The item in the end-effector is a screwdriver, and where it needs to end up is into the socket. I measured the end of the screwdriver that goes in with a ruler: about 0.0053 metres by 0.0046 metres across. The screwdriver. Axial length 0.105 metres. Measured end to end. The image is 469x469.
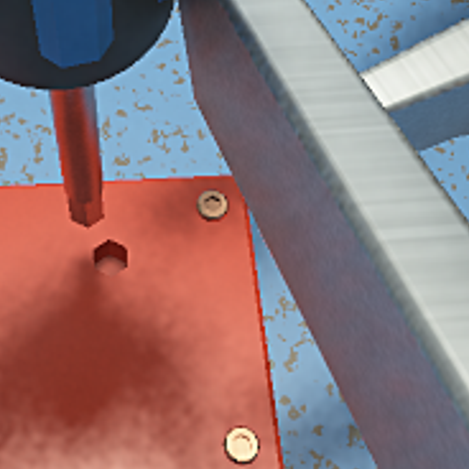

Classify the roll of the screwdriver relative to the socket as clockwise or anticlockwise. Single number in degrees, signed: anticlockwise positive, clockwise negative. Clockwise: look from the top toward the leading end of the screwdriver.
1.2

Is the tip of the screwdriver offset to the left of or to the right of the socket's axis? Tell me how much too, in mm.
3.2 mm left

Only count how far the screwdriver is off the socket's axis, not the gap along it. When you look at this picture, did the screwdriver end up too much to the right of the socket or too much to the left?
left

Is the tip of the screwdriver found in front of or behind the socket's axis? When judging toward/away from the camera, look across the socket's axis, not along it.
Behind

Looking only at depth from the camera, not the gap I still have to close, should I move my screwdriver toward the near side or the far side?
Toward the near side.

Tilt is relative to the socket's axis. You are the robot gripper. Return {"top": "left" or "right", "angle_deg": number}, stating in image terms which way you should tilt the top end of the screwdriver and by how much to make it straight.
{"top": "right", "angle_deg": 1.7}

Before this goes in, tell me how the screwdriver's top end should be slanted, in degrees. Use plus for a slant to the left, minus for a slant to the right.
-1.7°

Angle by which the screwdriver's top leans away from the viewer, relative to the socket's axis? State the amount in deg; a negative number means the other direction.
-3.0

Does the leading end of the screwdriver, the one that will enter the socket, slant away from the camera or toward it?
away
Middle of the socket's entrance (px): [110, 257]
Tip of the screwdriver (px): [86, 210]
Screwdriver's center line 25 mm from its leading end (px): [77, 138]
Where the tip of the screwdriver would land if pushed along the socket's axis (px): [88, 253]
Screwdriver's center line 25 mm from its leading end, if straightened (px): [83, 129]
